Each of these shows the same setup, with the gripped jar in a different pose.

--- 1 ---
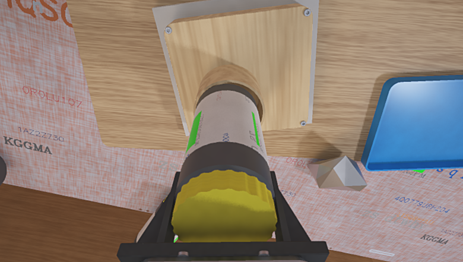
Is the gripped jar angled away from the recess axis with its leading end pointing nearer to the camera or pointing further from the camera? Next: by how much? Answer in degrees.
0°

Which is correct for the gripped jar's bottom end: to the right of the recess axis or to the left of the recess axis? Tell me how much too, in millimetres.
2.3 mm left

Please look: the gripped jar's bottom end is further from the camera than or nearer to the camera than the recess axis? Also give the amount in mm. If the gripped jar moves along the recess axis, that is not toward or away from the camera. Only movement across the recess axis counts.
2.9 mm nearer

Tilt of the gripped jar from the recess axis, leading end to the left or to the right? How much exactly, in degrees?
0°

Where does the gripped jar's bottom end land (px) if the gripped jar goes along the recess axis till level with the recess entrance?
(226, 111)

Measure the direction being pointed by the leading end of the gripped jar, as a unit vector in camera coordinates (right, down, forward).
[-0.01, -0.53, 0.85]

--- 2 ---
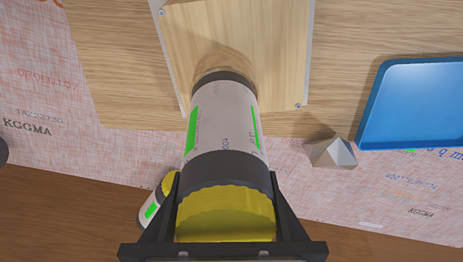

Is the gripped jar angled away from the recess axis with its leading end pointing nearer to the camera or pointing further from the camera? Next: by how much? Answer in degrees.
5° nearer

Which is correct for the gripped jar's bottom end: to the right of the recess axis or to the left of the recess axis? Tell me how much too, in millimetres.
0.7 mm left

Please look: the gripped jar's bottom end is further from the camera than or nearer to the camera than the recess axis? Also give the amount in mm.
8.2 mm nearer

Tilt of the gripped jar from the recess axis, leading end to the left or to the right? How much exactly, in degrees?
2° left

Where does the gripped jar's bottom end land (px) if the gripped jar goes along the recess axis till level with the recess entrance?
(224, 90)

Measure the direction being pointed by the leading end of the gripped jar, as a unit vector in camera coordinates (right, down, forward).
[-0.04, -0.67, 0.74]

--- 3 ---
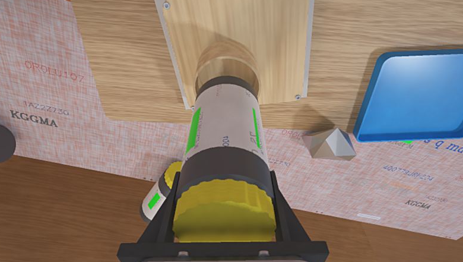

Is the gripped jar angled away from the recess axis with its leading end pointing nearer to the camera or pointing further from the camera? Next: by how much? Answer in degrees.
0°

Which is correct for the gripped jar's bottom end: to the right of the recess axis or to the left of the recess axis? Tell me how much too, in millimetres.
0.0 mm

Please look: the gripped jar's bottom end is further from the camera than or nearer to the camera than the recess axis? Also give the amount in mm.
0.0 mm

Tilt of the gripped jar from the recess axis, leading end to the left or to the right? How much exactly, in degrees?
0°

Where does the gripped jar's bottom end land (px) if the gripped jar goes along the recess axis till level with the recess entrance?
(227, 88)

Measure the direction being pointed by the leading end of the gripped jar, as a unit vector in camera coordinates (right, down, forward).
[-0.01, -0.62, 0.78]

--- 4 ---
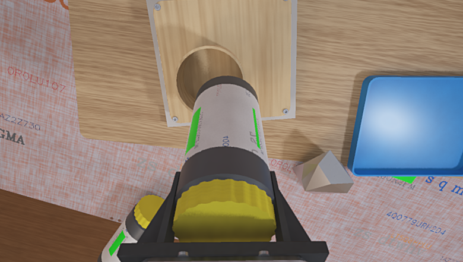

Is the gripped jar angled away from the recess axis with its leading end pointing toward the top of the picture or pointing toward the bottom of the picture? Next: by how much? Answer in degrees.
19° up

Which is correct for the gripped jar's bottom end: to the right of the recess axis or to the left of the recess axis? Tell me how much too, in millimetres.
15.3 mm right

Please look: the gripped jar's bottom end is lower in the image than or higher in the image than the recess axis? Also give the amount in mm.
14.3 mm lower

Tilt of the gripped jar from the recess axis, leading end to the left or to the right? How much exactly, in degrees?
0°

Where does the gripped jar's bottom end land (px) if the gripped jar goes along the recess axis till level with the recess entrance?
(227, 99)

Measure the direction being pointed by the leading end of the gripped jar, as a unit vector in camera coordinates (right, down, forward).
[-0.01, -0.62, 0.78]

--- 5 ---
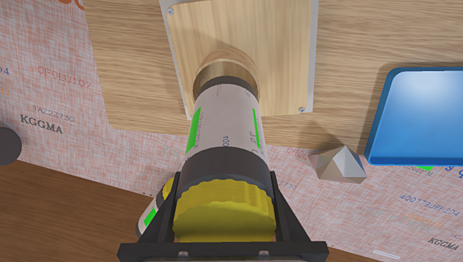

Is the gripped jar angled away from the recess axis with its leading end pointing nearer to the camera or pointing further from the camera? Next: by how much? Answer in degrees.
6° nearer

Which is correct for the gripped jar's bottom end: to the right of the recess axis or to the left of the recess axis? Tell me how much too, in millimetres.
3.2 mm right

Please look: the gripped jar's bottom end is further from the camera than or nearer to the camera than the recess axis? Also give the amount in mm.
1.0 mm further

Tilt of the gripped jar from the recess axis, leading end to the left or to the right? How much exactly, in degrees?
6° left

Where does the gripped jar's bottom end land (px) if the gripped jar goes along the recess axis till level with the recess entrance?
(228, 95)

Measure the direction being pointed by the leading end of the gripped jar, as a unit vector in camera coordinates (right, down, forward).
[-0.01, -0.62, 0.78]

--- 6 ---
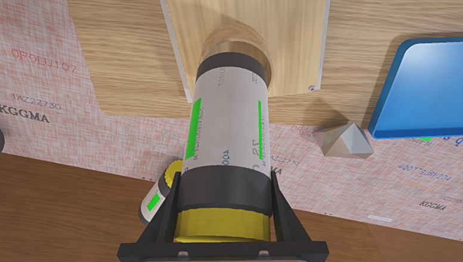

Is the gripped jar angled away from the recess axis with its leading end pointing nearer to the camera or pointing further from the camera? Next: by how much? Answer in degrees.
21° nearer

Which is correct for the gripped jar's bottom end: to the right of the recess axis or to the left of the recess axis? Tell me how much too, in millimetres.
3.2 mm left

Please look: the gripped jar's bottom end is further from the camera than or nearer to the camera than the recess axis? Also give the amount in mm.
6.9 mm nearer

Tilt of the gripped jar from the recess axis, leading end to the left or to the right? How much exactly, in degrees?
3° right

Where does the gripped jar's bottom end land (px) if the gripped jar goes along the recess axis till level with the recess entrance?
(231, 69)

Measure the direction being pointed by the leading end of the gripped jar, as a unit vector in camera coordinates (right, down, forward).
[0.04, -0.86, 0.51]

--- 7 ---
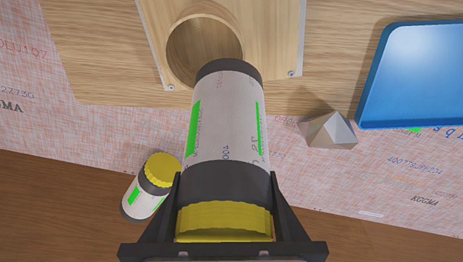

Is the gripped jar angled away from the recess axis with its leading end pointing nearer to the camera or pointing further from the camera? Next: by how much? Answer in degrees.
15° nearer

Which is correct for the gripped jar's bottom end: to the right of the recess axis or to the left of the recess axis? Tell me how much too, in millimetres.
21.2 mm right

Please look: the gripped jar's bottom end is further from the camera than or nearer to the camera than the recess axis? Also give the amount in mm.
15.6 mm further

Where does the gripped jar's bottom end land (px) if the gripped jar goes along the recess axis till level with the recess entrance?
(228, 78)

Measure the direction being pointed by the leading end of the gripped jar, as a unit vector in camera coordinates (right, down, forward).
[0.01, -0.80, 0.59]

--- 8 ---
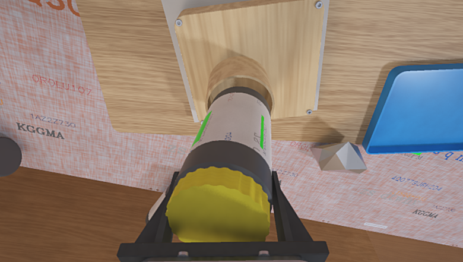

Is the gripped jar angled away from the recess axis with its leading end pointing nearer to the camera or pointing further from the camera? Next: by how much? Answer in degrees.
9° further

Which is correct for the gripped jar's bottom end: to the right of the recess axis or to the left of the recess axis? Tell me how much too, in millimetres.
0.2 mm left

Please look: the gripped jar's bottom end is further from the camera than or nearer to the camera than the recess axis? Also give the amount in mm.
0.0 mm

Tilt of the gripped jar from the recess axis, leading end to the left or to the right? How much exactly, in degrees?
7° right

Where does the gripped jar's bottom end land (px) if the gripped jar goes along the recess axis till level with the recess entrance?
(239, 106)

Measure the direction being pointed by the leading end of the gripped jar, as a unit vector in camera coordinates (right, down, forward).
[0.12, -0.50, 0.86]
